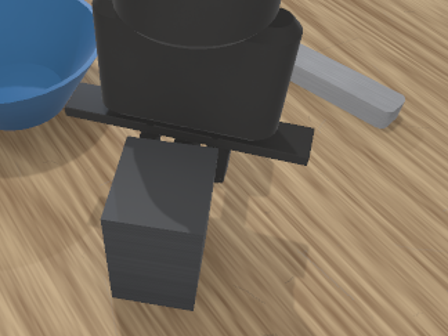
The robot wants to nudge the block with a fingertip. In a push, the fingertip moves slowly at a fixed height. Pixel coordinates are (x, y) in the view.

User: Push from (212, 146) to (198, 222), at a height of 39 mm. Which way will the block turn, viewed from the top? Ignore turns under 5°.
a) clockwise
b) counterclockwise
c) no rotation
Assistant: a
